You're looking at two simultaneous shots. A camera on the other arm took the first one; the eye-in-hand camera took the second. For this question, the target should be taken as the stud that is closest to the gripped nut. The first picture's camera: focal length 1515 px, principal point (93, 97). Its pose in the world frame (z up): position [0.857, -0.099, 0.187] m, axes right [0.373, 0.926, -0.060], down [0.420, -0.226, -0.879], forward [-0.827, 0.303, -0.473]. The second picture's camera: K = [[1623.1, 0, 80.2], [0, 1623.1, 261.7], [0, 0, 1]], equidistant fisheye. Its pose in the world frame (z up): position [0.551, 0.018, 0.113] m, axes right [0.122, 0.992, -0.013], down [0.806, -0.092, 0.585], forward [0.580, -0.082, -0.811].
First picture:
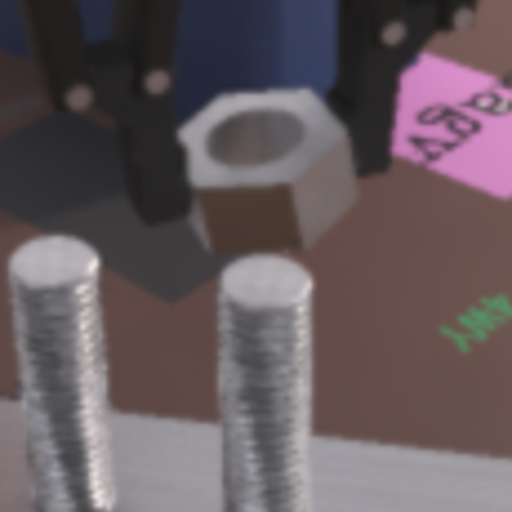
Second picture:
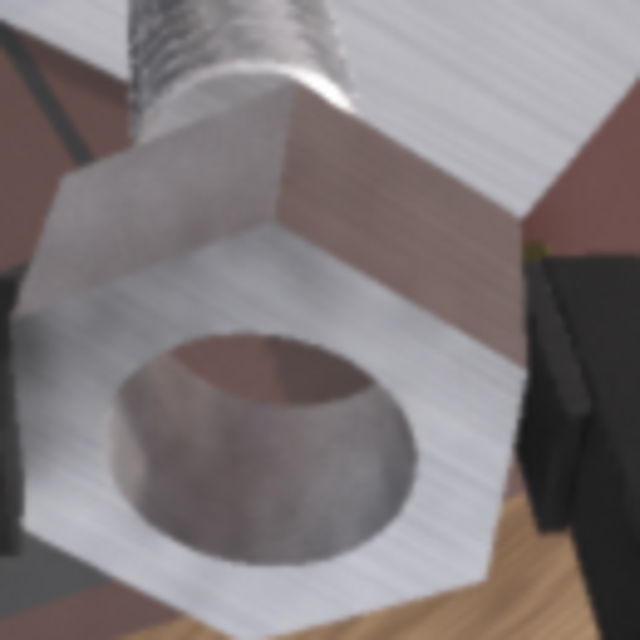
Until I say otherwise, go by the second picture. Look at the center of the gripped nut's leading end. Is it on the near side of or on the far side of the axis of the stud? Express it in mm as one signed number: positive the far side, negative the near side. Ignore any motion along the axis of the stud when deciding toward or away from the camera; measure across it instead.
0.0
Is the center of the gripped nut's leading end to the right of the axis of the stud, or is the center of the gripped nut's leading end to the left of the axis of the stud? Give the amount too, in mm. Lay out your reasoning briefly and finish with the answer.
Leading end at (284, 299), stud at (250, 166)
Gap along the axis ≈ 18.3 mm
Pushed straight on, it lands at (264, 164)
Its miss has a component of 13.6 px right
Scale that way ≈ 12.19 px/mm
Offset = 13.6 / 12.19 = 1.1 mm
=> 1.1 mm right
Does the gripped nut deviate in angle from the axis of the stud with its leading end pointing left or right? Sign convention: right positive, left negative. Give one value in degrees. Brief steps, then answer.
Leading end at (284, 299)
10 mm back along its center line: (270, 388)
If it were straight, that would be at (296, 388)
The difference has a component of 26.1 px left
At about 14.72 px/mm, that's 26.1 / 14.72 = 1.8 mm
Its tail end leans asin(1.8 / 10) = 10° that way, so its leading end points right
=> +10
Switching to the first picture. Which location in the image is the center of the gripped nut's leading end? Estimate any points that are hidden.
(268, 204)
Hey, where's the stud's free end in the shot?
(264, 280)
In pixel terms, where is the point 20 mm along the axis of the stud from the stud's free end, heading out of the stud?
(264, 199)
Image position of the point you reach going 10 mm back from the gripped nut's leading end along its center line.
(260, 165)
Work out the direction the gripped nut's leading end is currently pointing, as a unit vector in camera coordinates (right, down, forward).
[0.23, 0.83, 0.51]
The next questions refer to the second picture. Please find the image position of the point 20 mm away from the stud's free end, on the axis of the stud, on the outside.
(270, 316)
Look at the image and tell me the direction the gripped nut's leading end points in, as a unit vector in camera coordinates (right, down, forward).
[0.19, -0.58, 0.79]
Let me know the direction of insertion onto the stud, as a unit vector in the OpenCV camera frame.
[0.01, -0.59, 0.81]
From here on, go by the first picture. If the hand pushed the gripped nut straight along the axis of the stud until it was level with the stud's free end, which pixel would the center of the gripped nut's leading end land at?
(269, 278)
